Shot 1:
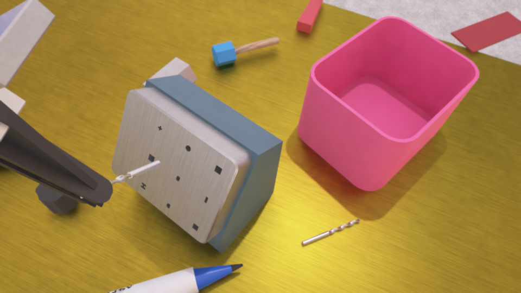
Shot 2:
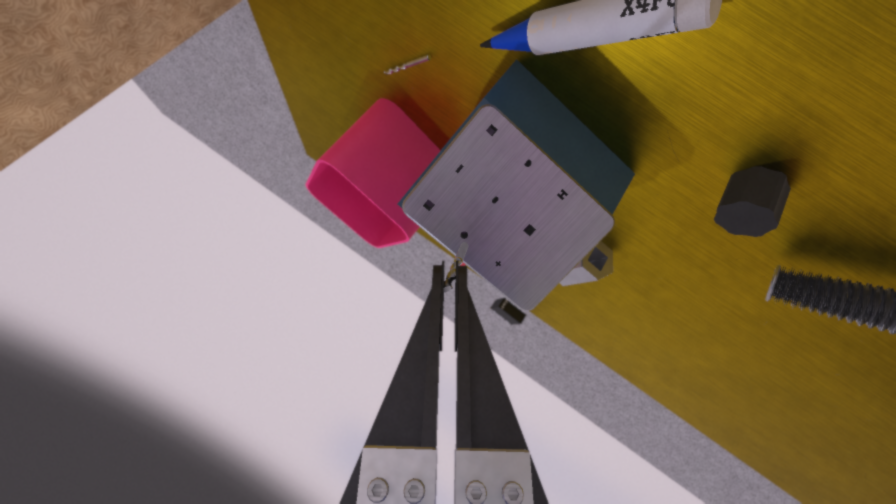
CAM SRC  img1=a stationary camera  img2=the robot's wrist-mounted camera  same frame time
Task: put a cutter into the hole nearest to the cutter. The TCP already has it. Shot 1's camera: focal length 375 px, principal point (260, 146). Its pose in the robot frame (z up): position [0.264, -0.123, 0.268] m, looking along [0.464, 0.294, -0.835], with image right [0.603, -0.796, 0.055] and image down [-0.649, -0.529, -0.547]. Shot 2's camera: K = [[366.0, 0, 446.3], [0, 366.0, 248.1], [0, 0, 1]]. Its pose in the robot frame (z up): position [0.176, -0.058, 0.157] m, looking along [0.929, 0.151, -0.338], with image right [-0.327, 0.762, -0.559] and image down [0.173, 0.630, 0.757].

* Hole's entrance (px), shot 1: (188, 148)
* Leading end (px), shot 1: (158, 163)
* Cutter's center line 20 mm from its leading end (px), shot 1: (131, 174)
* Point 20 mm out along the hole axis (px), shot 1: (163, 158)
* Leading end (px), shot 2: (464, 245)
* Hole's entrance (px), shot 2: (464, 235)
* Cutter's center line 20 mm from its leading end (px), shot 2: (458, 260)
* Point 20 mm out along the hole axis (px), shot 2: (465, 245)
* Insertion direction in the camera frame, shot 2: [0.02, -0.25, 0.97]
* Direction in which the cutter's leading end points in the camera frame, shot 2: [0.15, -0.27, 0.95]
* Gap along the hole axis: 24.9 mm
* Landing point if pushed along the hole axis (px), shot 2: (462, 233)
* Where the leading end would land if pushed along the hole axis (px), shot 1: (189, 149)
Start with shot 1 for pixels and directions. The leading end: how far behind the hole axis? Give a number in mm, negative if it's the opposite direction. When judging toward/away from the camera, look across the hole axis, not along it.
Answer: -0.4
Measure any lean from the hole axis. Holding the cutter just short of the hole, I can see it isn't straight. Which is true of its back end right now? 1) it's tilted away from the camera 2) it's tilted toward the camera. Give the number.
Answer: 2
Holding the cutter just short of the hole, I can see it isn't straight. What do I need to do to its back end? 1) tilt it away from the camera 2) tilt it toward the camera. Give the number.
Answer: 1
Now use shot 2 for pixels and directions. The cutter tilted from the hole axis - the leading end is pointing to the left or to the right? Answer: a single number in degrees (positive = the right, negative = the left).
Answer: 8
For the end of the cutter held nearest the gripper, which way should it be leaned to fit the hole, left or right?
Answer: right
